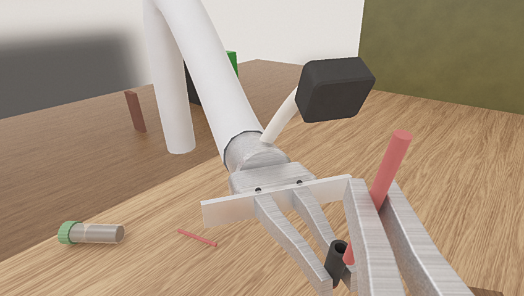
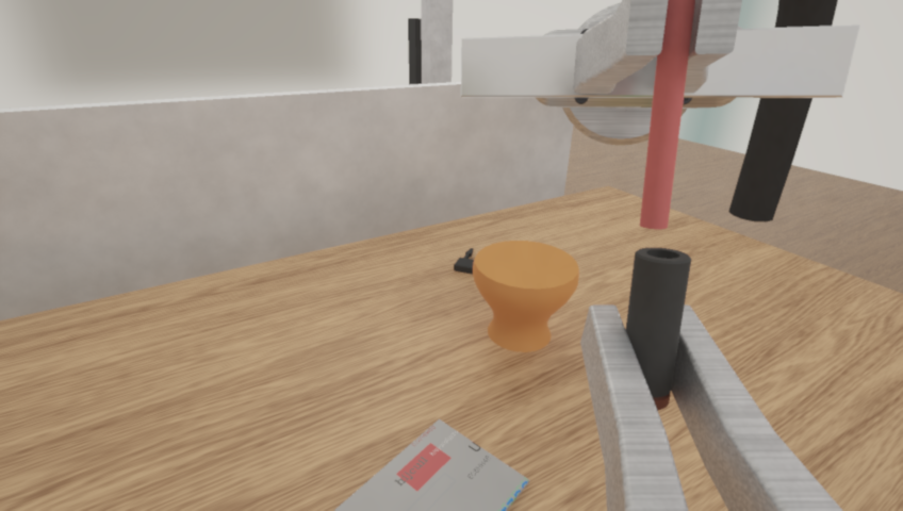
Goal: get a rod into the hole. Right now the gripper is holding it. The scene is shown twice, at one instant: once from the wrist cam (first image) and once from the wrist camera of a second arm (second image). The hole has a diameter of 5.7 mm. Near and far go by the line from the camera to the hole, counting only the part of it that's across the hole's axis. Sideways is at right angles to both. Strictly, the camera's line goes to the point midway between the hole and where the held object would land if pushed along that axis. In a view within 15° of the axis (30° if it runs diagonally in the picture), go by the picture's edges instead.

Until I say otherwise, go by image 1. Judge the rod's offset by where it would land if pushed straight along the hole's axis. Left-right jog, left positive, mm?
4.8 mm
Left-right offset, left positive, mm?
-4.8 mm
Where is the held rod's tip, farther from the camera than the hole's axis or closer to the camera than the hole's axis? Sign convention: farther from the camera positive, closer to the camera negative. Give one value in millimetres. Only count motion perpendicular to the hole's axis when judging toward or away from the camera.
-6.1
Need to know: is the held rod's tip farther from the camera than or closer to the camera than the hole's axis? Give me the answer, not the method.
closer
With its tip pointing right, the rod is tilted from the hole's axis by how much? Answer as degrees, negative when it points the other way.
-1
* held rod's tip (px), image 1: x=348, y=259
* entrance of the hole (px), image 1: x=340, y=248
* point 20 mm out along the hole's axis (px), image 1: x=350, y=220
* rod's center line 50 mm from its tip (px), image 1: x=385, y=175
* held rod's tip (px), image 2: x=653, y=226
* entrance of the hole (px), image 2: x=662, y=253
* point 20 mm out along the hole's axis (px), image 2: x=678, y=141
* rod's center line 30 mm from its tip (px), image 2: x=672, y=62
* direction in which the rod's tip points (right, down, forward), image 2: [0.01, 0.96, 0.29]
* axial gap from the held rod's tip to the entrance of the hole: 3.4 mm
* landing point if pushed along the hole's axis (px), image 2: x=651, y=242
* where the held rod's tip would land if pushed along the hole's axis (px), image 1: x=347, y=263
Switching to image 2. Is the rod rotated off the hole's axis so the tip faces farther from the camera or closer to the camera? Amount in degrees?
0 degrees
